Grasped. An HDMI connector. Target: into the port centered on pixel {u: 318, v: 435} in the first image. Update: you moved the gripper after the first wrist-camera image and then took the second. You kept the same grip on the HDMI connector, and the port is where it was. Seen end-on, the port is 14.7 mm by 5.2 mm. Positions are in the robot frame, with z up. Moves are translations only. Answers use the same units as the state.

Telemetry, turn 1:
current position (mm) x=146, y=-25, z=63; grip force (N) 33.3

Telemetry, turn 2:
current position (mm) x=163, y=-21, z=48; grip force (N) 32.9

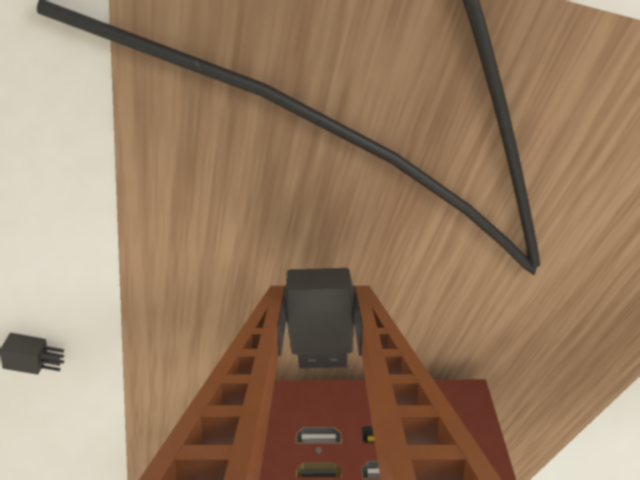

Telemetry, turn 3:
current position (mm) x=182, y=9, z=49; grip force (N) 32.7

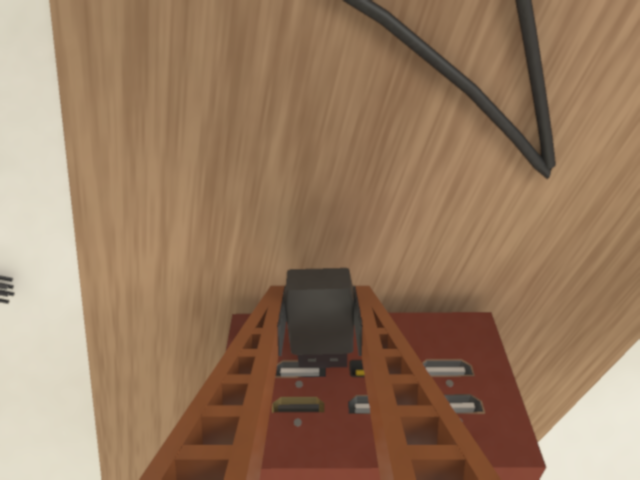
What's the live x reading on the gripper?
182 mm
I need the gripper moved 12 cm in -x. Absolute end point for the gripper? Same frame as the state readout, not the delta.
x=62, y=9, z=49
